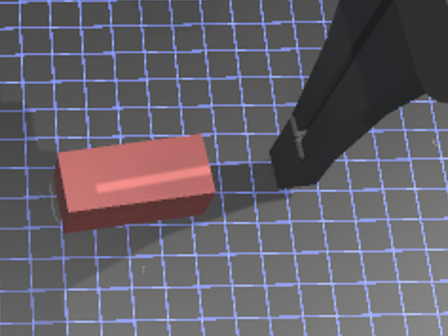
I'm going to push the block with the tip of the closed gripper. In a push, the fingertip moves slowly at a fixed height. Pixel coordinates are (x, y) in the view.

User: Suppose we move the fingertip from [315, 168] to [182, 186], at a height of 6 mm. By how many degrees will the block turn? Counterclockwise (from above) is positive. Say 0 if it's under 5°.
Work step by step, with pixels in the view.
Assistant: In the view, it goes mostly left.
The center of mass is at [131, 184]. Projected to the push's height, it's at [130, 188].
The push's line passes through the center of mass.
Pushing left, through the center of mass, slides it with almost no turn.
Answer: 0
